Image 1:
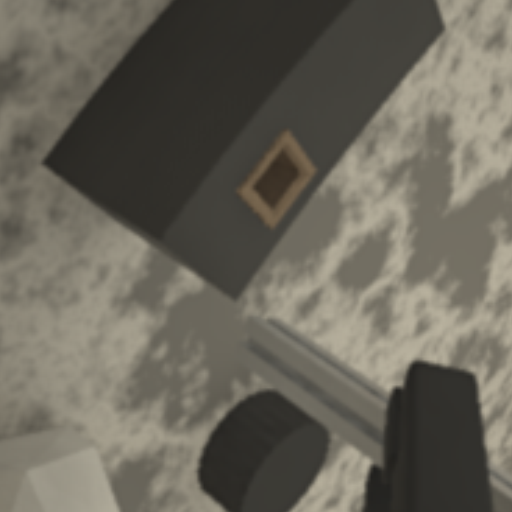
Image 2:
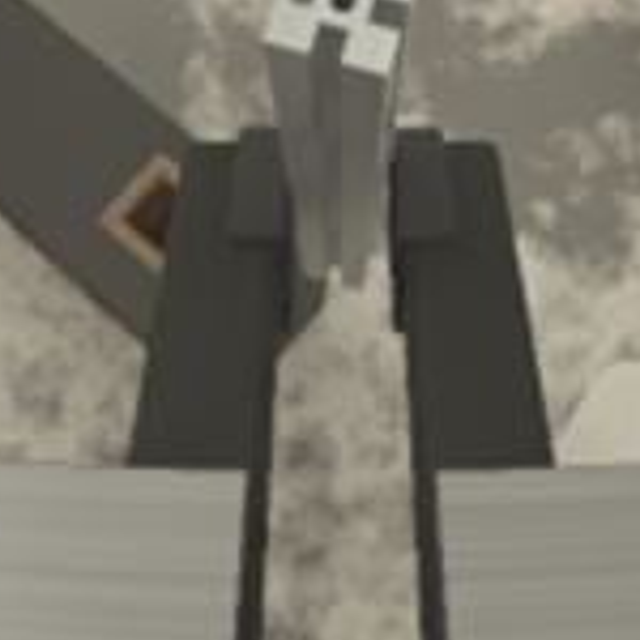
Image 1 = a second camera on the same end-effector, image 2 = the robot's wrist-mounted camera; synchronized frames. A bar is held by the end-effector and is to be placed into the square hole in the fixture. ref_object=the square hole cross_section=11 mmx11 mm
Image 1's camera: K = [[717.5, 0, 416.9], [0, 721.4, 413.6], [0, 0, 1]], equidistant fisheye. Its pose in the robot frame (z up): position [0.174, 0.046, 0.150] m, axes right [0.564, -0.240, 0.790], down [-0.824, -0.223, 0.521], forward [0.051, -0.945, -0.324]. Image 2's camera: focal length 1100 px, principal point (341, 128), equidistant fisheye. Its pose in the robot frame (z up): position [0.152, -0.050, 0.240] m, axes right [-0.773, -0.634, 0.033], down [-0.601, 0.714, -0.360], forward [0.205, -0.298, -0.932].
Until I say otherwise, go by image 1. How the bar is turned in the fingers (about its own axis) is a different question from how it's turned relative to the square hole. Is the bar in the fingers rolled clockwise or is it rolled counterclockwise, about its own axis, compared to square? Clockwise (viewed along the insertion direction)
Clockwise
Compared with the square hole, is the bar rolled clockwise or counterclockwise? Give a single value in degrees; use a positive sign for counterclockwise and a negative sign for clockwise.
+23
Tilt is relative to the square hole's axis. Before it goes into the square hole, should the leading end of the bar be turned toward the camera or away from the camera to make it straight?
toward
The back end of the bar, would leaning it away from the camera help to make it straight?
Yes
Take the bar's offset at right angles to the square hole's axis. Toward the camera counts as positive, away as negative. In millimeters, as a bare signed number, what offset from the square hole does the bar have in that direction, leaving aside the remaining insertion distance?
-8.6
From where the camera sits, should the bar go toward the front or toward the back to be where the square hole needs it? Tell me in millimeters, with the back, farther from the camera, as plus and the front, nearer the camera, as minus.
-8.6 mm
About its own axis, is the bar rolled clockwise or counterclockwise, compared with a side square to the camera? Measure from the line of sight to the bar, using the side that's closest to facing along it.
Counterclockwise
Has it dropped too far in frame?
Yes
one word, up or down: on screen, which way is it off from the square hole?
down
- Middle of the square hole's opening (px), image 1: (280, 181)
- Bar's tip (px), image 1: (255, 336)
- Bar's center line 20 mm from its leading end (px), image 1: (317, 381)
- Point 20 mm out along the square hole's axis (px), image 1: (348, 217)
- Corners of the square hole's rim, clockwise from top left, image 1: (285, 148), (304, 174), (275, 212), (254, 189)
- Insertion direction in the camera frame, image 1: [-0.79, -0.52, 0.32]
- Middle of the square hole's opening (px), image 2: (163, 215)
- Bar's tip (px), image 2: (342, 255)
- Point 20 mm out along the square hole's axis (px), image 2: (148, 180)
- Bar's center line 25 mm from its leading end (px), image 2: (342, 222)
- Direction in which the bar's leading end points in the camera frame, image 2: [0.00, 0.30, 0.95]
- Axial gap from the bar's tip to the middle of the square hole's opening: 10.3 mm
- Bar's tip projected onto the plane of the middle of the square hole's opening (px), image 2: (340, 270)
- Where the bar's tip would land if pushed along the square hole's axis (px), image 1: (225, 315)
